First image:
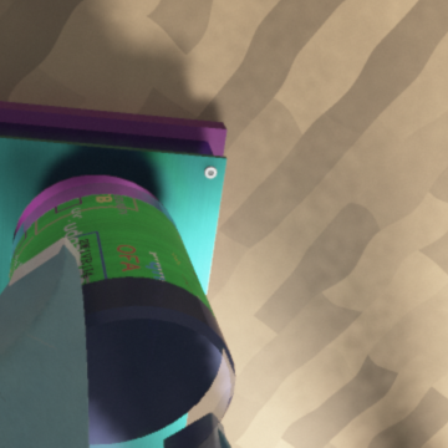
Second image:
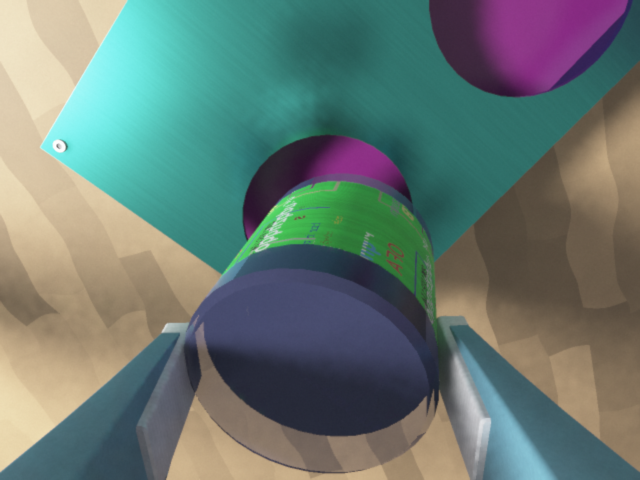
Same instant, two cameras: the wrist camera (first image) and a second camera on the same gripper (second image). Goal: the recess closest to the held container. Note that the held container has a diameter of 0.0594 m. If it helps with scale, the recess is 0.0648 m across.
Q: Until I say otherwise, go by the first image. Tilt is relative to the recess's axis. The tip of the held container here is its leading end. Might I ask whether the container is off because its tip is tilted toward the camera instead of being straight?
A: Yes

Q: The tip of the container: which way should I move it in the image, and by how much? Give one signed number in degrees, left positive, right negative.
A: -10°

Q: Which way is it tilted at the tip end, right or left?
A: left

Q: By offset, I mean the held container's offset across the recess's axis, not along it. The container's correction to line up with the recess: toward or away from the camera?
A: Away

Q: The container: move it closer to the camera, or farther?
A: Farther

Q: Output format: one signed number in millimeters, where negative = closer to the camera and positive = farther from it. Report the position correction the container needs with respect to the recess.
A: 9
